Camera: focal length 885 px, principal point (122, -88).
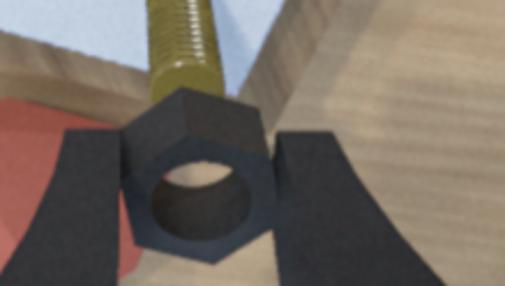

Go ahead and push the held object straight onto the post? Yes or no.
Yes. It's lined up and straight, so push it straight on.
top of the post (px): (188, 93)
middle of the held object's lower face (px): (194, 149)
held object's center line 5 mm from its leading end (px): (198, 179)
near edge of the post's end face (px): (184, 62)
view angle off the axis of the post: 38.0°
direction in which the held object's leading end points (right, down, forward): [-0.01, -0.43, 0.90]
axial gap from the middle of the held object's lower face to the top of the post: 11 mm
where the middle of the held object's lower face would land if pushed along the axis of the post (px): (188, 91)
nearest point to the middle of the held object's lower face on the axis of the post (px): (194, 151)
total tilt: 1.1°
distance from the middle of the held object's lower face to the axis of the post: 0 mm
